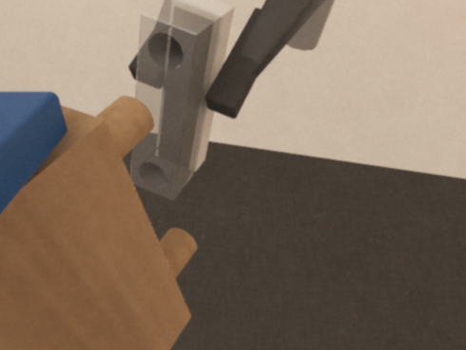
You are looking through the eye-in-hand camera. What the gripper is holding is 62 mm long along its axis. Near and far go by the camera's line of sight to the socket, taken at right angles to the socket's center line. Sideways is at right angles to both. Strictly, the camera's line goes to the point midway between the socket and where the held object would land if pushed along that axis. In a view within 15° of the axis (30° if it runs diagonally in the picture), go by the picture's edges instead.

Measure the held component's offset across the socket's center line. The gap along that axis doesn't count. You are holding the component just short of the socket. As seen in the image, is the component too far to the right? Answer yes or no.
Yes

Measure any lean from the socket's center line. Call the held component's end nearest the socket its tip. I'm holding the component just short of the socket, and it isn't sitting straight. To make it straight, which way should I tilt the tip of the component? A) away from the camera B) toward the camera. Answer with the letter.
A

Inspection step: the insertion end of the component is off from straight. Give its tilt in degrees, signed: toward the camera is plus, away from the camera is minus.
14°

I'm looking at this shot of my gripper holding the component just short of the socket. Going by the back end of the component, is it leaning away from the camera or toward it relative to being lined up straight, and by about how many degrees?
Away from the camera, 14°

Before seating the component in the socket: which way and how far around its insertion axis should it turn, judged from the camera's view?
clockwise 15°

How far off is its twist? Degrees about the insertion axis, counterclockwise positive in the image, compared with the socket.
+15
